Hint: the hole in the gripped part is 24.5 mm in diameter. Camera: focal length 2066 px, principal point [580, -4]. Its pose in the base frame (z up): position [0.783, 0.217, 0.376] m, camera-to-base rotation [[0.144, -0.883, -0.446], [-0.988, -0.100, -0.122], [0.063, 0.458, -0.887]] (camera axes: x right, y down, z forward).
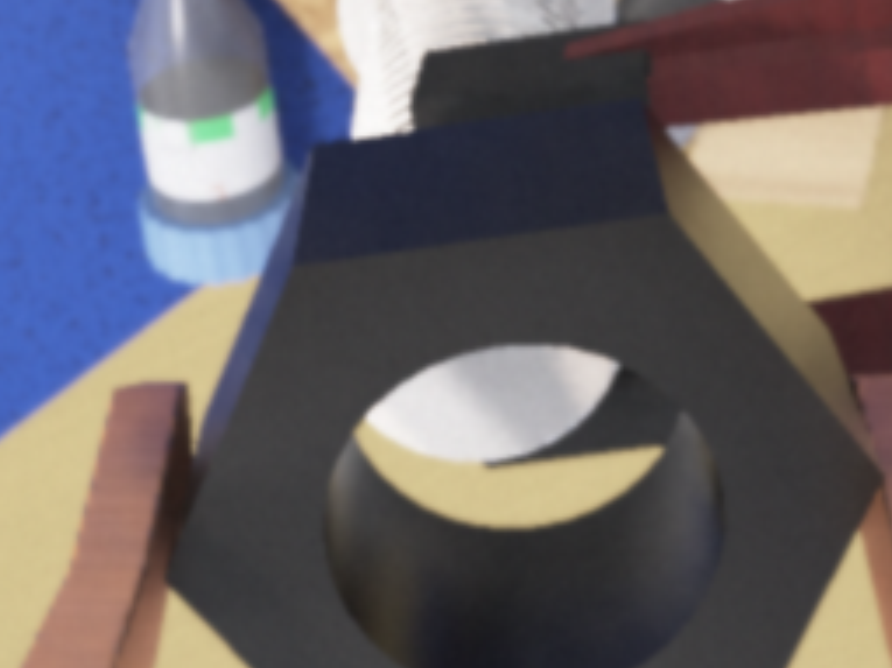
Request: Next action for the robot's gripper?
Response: Swing the gripped part's back end 2 degrees farther from the camera, pivoting on its leading end. Shift the gripped part 0.0029 m left and 0.0057 m farther from the camera. Then push it straight on.

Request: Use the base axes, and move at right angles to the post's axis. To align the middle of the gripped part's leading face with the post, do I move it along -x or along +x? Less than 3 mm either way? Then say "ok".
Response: -x

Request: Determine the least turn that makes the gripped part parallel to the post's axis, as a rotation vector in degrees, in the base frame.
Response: [0, -2, 0]

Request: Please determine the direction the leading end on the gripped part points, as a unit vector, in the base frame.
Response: [-0.18, -0.03, -0.98]

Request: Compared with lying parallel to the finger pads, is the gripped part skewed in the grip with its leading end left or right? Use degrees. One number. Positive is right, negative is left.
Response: -1

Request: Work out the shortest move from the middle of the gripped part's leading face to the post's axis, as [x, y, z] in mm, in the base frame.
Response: [-6.0, 2.1, 0.8]

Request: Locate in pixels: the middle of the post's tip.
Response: [476, 337]

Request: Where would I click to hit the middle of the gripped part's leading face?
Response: [515, 373]

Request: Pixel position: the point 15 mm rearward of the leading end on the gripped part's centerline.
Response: [522, 482]

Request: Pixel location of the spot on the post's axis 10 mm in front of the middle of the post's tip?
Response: [476, 402]

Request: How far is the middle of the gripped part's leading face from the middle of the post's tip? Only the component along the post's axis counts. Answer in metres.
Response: 0.0159 m

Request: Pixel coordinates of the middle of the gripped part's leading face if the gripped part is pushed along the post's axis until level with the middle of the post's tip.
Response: [512, 271]

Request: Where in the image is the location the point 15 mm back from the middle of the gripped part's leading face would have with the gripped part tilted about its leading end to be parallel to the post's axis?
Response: [519, 491]

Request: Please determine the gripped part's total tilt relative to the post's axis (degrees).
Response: 2
